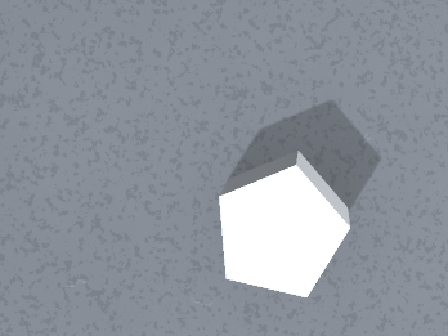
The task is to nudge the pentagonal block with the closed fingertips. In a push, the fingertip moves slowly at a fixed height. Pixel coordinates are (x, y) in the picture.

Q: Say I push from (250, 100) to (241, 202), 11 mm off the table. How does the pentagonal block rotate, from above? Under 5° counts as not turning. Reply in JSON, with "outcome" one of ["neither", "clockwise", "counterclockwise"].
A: {"outcome": "counterclockwise"}

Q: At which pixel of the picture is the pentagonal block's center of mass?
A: (281, 222)

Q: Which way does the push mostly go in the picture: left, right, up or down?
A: down
